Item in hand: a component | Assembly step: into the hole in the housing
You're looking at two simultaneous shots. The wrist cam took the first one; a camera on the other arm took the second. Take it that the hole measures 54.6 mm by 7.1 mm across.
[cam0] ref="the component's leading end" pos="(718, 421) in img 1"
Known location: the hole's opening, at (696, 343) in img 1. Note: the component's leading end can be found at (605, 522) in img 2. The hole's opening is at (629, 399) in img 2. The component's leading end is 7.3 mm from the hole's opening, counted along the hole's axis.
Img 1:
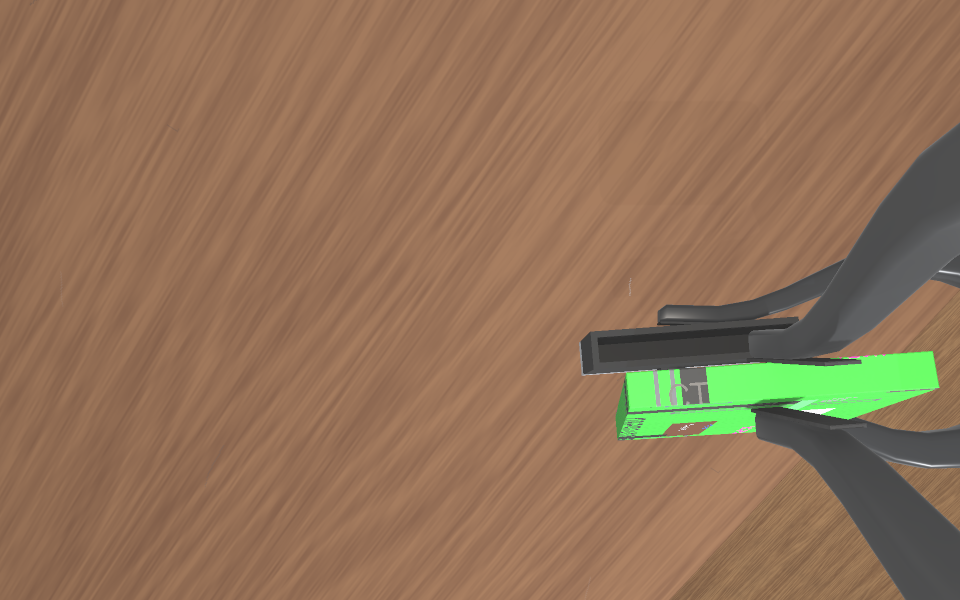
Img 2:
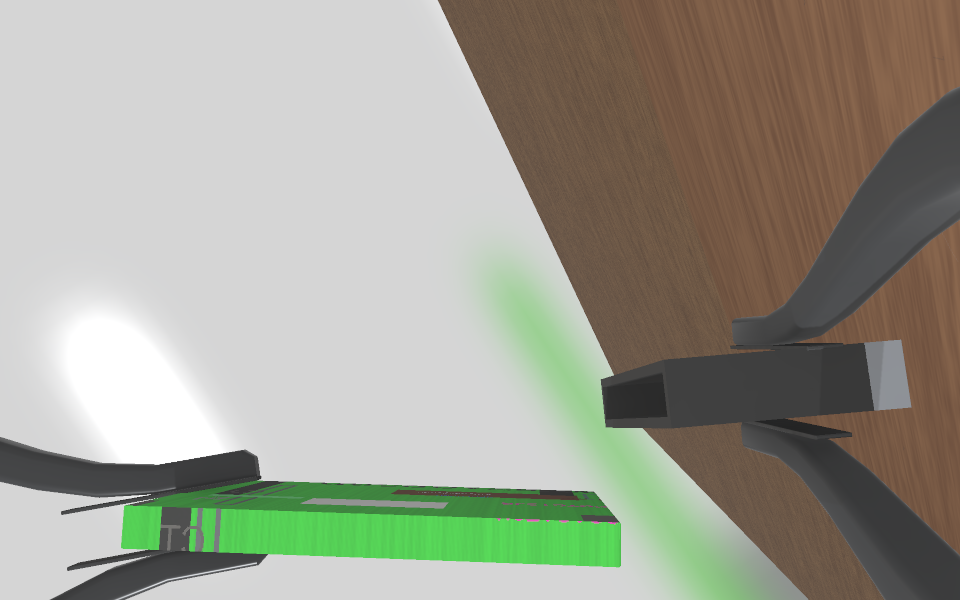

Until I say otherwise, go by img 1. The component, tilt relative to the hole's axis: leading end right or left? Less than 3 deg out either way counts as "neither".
right
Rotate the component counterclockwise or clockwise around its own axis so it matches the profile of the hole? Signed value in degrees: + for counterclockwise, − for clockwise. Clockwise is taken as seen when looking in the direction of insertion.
+1
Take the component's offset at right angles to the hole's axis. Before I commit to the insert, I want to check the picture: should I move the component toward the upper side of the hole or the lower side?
Move it toward the upper side in the picture.
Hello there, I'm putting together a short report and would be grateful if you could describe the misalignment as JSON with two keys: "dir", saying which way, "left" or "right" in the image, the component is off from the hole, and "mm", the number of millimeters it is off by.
{"dir": "right", "mm": 4}
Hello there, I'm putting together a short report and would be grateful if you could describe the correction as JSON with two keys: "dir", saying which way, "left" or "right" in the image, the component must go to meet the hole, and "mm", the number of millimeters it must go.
{"dir": "left", "mm": 4}
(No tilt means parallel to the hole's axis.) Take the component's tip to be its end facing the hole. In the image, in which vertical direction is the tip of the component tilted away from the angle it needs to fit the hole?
Down
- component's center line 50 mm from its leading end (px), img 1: (751, 398)
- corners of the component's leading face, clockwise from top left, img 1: (615, 416), (820, 402), (824, 427), (617, 440)
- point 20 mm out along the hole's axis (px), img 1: (713, 336)
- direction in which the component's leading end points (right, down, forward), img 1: [0.12, 0.23, 0.97]
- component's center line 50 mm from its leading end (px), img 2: (335, 513)
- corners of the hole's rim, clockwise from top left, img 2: (602, 387), (662, 371), (667, 416), (606, 419)
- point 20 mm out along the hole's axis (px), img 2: (524, 408)
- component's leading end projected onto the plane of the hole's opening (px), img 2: (645, 519)
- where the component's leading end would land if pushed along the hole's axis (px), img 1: (711, 421)
